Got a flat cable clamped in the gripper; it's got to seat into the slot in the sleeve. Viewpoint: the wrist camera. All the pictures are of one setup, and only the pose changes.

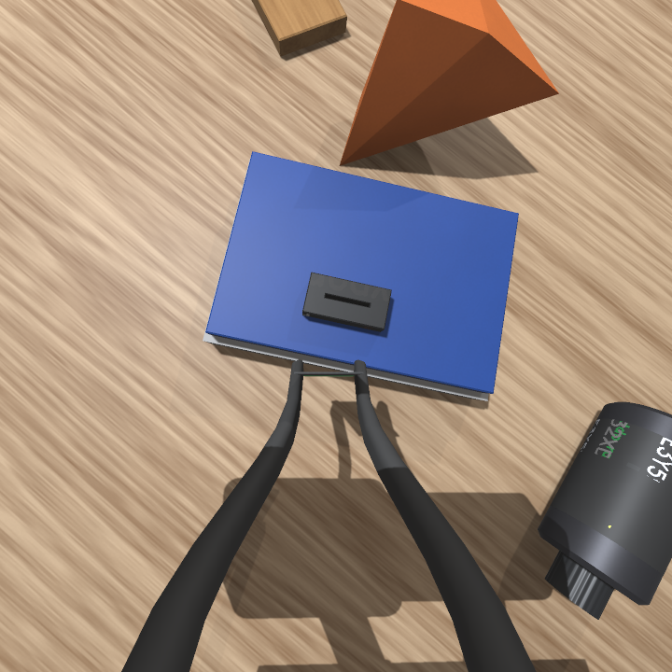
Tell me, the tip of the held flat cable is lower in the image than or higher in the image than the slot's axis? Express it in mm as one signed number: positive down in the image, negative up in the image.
26.3

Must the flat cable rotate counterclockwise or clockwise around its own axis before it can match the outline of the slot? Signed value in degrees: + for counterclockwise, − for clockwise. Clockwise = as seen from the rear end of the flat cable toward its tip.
-12

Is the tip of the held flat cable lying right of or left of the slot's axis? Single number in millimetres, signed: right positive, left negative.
-6.9

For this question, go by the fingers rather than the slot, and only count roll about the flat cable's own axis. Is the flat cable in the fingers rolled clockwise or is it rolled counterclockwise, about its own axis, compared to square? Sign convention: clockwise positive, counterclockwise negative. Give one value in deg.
0

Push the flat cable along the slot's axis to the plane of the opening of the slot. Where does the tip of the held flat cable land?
[328, 375]

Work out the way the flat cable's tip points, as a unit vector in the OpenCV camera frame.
[0.00, 0.14, 0.99]

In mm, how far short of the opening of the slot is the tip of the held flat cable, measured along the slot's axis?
Can't tell exactly from nearly end-on: roughly 0 to 14 mm. A side view would help.

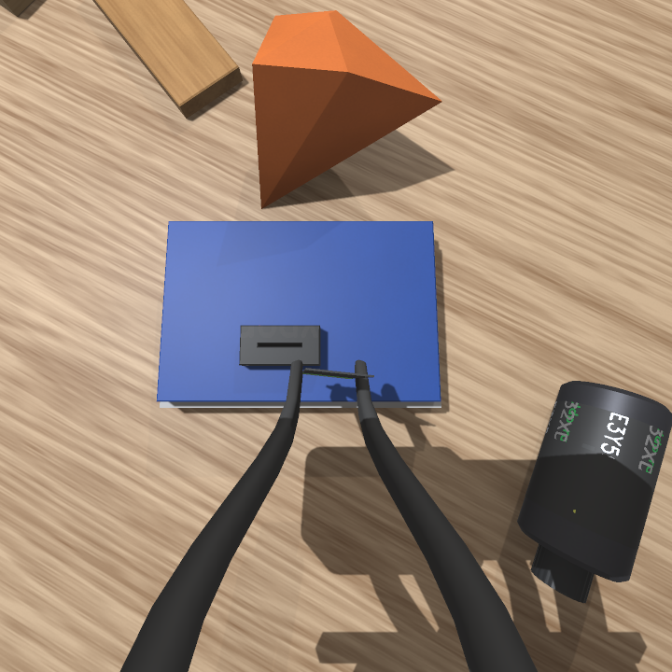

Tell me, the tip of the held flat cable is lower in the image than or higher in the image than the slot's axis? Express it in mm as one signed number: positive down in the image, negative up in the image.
11.3

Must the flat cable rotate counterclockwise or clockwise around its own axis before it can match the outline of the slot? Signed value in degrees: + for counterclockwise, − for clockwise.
6

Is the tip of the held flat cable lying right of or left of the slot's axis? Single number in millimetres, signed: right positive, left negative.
16.9

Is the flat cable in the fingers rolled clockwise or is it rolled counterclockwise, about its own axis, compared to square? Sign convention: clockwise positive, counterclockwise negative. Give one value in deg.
6

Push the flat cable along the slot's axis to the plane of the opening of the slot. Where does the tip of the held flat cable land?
[325, 375]

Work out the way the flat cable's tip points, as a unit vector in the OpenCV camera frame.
[-0.10, 0.14, 0.99]

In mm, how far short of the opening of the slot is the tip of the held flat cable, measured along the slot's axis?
Can't tell exactly from nearly end-on: roughly 8 to 22 mm. A side view would help.

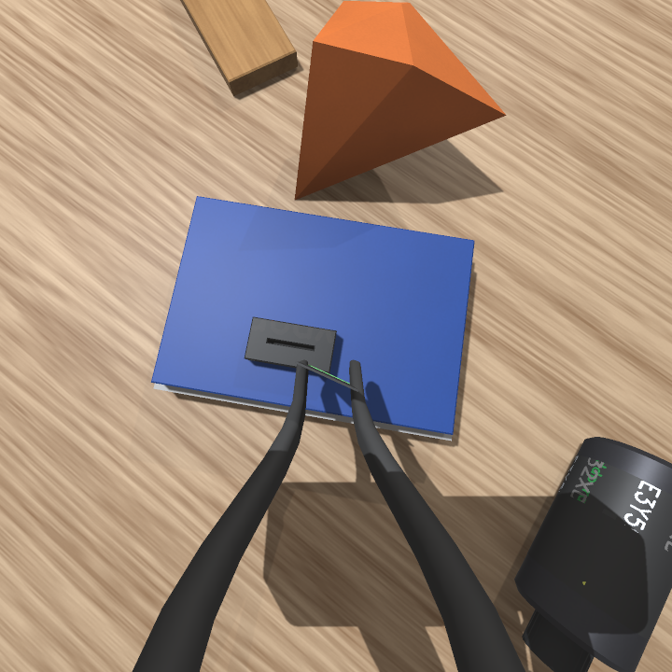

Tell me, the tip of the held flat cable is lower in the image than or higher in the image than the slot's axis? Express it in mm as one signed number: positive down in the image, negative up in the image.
10.3

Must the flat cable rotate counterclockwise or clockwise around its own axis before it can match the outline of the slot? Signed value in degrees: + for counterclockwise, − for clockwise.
15

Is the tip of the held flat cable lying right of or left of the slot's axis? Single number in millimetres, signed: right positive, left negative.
12.9

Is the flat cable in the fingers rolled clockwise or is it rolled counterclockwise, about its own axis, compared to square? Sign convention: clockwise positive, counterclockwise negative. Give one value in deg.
24

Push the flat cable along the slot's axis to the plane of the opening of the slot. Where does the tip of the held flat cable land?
[328, 374]

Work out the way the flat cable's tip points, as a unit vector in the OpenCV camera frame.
[0.01, 0.11, 0.99]

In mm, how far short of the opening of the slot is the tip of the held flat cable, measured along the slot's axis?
Can't tell exactly from nearly end-on: roughly 0 to 12 mm. A side view would help.
